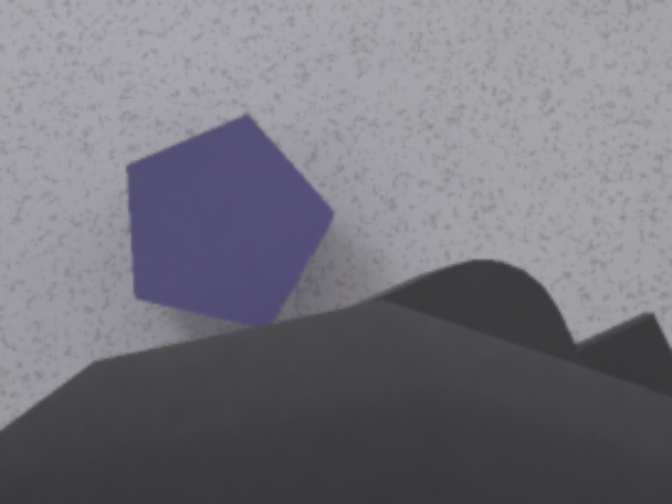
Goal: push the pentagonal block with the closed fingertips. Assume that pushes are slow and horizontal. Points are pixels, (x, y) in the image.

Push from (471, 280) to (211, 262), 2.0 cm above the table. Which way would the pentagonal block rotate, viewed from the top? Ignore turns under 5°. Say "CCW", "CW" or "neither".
CW
